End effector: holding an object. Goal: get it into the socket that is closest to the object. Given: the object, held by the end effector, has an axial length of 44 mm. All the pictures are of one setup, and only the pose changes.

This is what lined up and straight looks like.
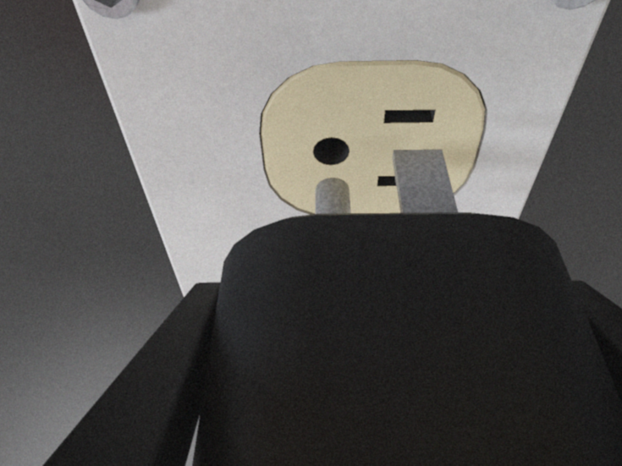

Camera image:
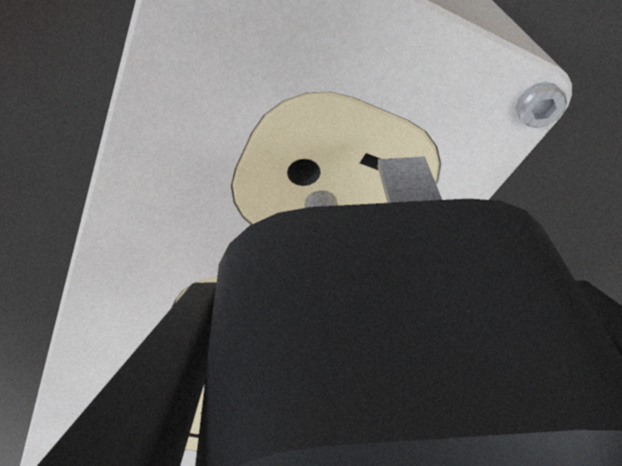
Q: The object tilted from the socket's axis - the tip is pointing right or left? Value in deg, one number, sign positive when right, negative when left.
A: 0
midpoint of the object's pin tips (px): (361, 199)
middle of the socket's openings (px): (335, 183)
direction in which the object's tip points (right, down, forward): [-0.05, -0.64, 0.77]

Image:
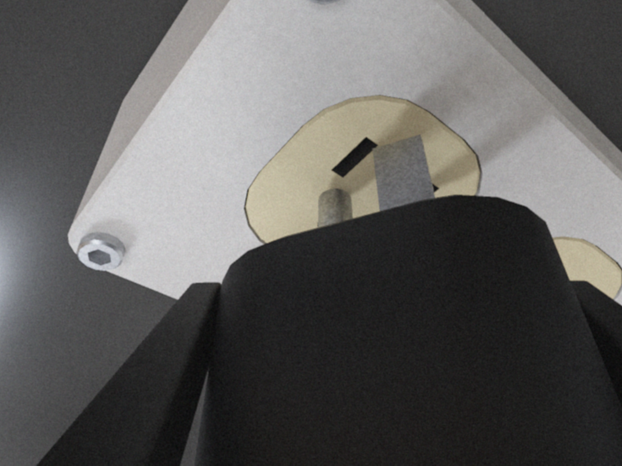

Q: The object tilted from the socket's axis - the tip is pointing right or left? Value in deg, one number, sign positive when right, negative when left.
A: 5
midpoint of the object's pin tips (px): (373, 186)
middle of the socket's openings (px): (361, 201)
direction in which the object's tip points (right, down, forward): [0.01, -0.74, 0.68]

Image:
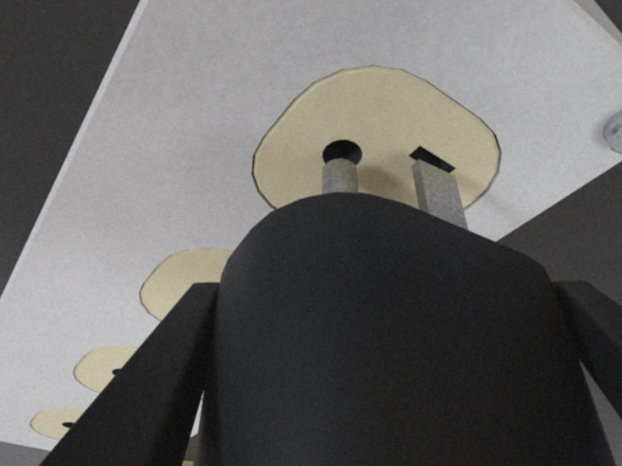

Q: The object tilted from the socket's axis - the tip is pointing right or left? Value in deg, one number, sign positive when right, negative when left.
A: 1
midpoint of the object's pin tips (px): (374, 184)
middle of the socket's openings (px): (374, 173)
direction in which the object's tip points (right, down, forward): [0.01, -0.76, 0.65]

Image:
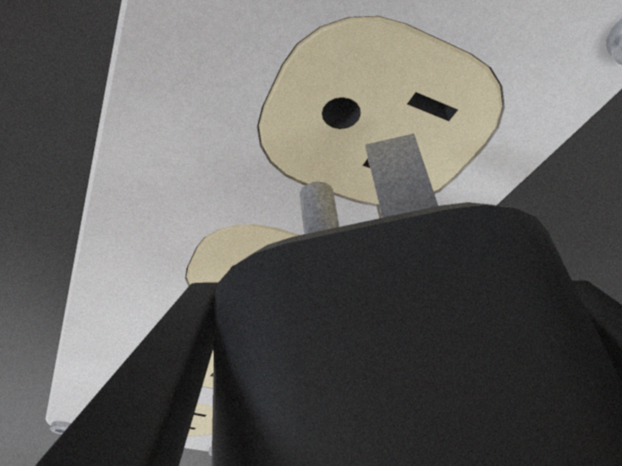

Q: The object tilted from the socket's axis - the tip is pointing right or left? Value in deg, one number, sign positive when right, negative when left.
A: -6
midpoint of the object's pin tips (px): (357, 181)
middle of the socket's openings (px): (377, 127)
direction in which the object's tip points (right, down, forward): [-0.10, -0.78, 0.62]

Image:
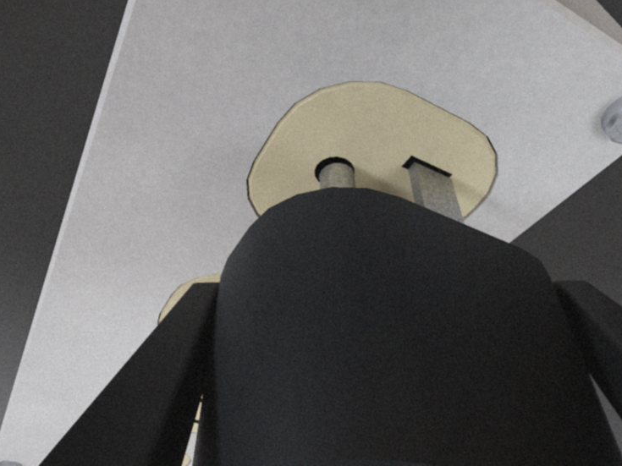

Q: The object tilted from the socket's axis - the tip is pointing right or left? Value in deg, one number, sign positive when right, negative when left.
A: 0
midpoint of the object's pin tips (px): (372, 188)
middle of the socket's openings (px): (370, 187)
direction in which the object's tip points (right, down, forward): [0.00, -0.72, 0.69]
